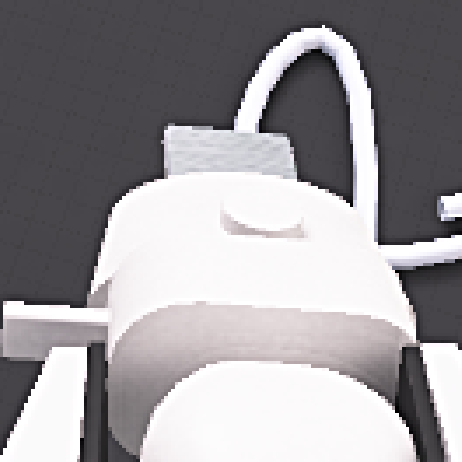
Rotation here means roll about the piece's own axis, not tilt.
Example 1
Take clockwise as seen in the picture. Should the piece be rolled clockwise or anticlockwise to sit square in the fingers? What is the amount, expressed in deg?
Anticlockwise, 7 degrees
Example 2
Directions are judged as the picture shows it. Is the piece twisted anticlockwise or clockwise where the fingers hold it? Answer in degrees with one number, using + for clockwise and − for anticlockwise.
7
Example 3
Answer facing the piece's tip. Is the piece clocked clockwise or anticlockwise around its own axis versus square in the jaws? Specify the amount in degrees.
Anticlockwise, 7 degrees
